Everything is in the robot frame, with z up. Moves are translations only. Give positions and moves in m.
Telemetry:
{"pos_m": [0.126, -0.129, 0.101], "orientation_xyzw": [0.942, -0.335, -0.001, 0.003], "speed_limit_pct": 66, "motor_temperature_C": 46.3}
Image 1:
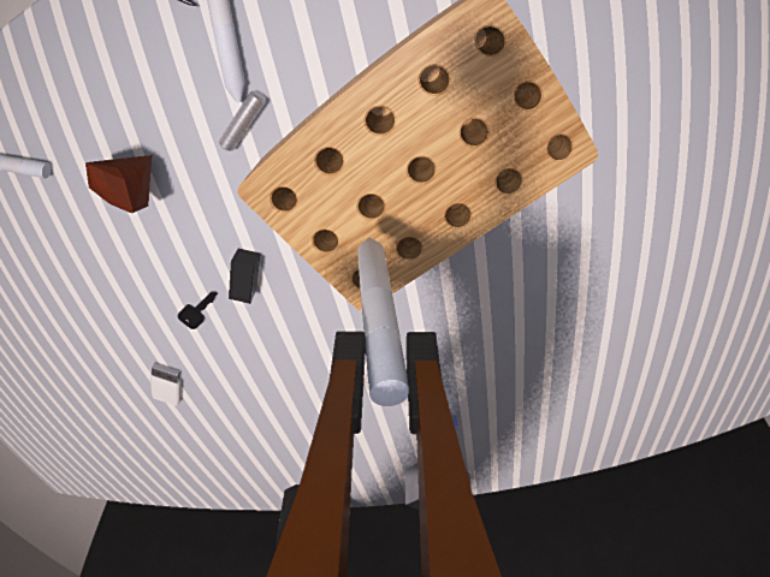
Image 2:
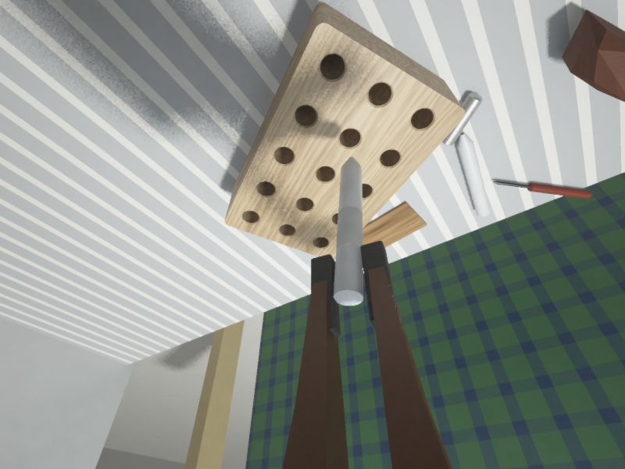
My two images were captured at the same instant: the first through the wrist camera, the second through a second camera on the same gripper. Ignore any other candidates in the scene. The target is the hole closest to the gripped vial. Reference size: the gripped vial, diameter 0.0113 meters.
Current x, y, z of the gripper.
[0.126, -0.129, 0.101]
